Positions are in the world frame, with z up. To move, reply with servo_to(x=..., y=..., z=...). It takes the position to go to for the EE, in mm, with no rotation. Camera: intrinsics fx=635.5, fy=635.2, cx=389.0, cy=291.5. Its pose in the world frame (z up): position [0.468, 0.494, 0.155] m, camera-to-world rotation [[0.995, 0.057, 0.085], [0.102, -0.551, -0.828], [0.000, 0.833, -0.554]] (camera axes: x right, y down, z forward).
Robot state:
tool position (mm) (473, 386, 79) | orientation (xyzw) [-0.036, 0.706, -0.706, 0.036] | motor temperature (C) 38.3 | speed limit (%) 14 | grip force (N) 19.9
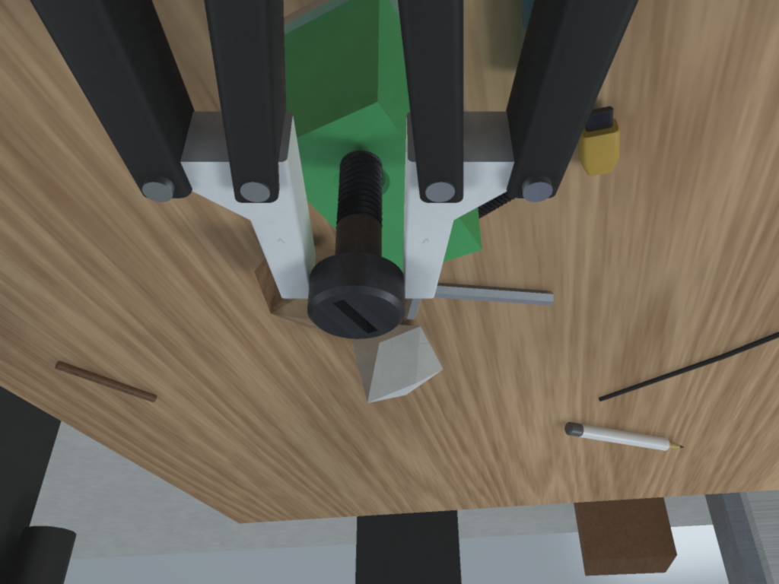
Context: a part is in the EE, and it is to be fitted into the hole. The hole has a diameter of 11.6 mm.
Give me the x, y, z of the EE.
(473, 386, 79)
